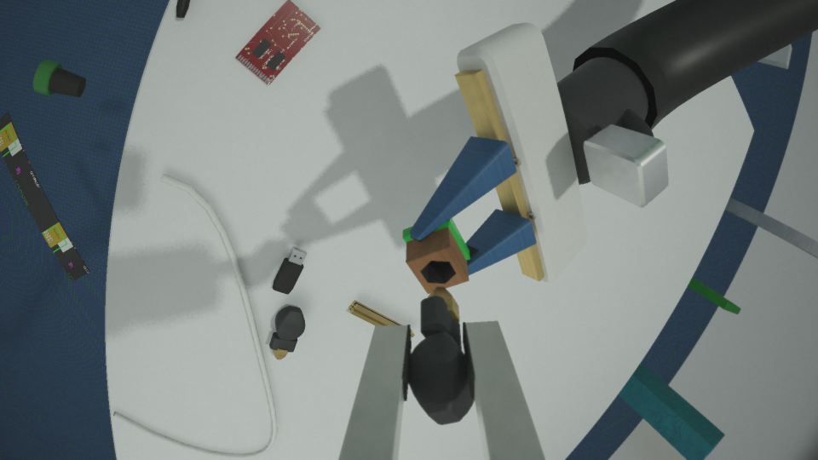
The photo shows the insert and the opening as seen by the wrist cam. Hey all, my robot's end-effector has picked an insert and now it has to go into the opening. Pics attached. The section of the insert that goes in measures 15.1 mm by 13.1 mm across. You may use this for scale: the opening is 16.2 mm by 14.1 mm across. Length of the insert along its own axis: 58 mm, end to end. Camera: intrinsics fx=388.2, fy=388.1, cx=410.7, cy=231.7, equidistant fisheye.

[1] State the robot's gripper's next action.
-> It's lined up and straight, so slide it straight in.

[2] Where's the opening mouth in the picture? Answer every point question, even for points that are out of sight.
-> [438, 272]

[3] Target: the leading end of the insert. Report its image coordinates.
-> [439, 291]

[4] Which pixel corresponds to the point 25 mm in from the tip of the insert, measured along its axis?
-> [441, 339]

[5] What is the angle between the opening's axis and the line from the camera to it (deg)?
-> 45

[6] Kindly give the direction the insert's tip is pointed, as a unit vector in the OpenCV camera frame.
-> [0.02, -0.63, 0.78]

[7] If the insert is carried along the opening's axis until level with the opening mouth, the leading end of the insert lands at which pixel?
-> [439, 272]
